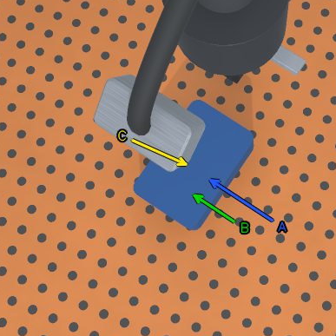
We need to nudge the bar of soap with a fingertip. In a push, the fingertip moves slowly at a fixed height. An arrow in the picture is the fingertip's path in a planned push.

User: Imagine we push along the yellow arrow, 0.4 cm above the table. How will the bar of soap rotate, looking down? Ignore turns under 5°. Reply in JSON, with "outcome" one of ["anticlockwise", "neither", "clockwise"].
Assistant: {"outcome": "neither"}
